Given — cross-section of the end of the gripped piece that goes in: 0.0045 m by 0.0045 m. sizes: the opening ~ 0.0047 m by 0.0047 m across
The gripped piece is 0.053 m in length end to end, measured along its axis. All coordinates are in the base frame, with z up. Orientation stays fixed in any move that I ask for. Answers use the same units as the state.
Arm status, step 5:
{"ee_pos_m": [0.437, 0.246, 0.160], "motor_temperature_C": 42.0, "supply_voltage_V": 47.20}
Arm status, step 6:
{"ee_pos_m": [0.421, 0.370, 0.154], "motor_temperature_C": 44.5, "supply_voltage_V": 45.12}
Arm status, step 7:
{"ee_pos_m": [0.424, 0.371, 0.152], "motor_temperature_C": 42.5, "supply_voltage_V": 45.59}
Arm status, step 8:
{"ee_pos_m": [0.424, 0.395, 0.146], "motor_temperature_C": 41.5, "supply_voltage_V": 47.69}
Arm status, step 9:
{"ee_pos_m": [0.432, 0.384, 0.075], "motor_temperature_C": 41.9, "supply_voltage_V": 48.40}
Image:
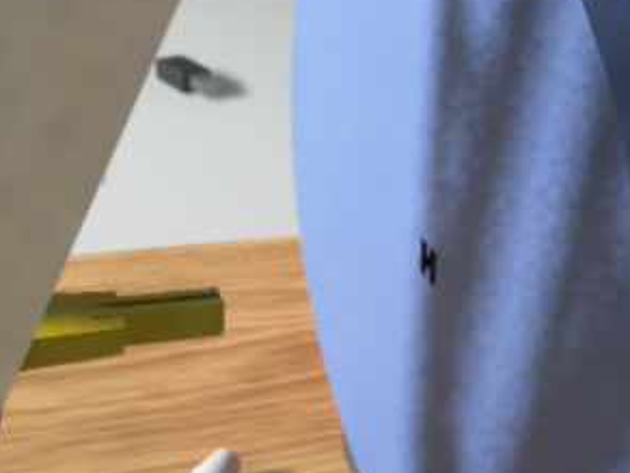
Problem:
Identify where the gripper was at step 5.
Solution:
[0.437, 0.246, 0.160]
